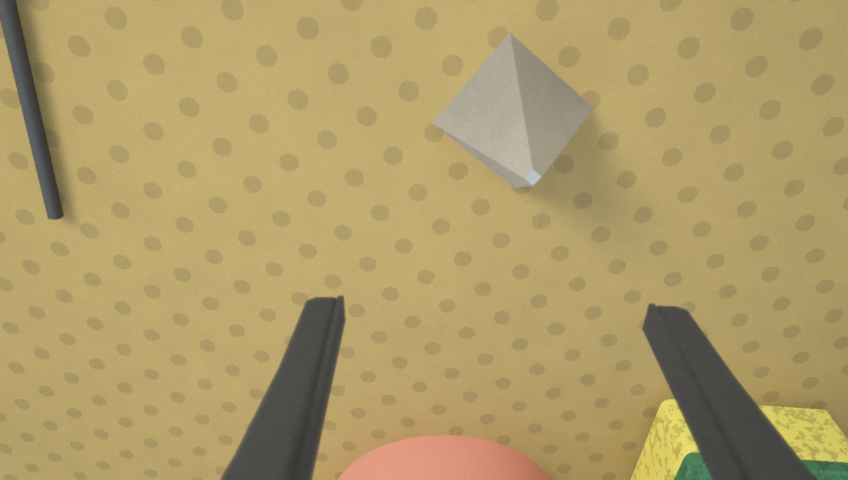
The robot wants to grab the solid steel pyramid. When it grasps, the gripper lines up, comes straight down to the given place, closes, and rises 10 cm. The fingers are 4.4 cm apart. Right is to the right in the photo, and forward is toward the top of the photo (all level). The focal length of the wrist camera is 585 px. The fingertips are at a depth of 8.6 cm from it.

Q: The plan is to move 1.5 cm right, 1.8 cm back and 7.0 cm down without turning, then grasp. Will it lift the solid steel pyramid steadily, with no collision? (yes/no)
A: no

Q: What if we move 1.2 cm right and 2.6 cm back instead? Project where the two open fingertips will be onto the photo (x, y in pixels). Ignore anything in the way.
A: [424, 429] and [684, 437]
